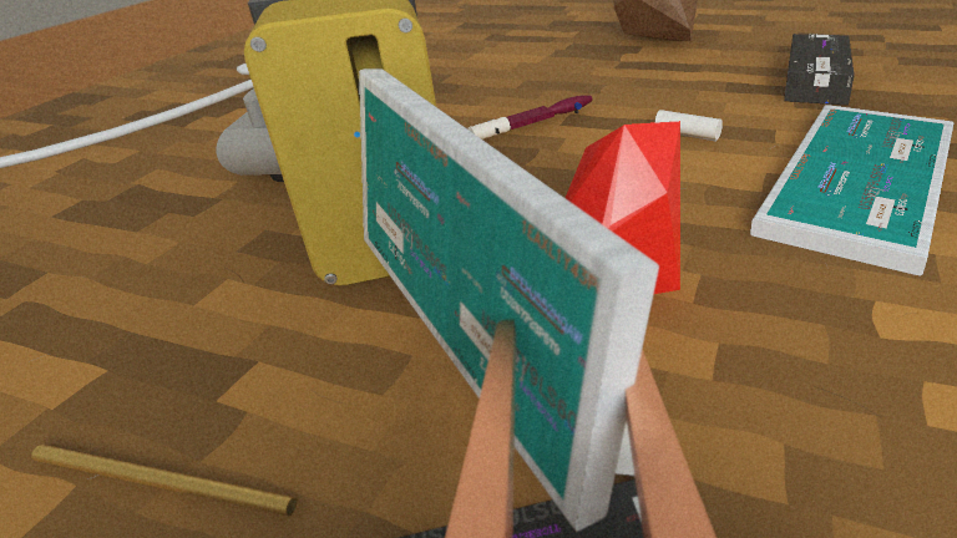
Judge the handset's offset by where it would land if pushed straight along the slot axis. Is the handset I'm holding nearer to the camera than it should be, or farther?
It's farther than it should be.
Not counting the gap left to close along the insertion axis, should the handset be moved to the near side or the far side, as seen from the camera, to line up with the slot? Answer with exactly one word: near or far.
near
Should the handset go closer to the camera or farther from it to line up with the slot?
Closer
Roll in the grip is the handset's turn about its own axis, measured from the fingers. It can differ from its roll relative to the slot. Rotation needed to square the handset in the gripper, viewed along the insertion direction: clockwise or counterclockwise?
Counterclockwise
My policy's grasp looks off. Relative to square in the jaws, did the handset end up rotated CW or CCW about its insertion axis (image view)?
CW
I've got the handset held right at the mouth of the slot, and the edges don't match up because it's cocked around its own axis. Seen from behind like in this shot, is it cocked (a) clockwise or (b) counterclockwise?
a
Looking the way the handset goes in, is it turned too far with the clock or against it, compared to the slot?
With it
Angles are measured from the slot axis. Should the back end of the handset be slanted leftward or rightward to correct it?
It should be slanted leftward.
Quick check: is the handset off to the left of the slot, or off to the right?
It's off to the left.
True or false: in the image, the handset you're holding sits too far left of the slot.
True
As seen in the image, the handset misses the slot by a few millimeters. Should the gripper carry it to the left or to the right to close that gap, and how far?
To the right, 3.4 mm
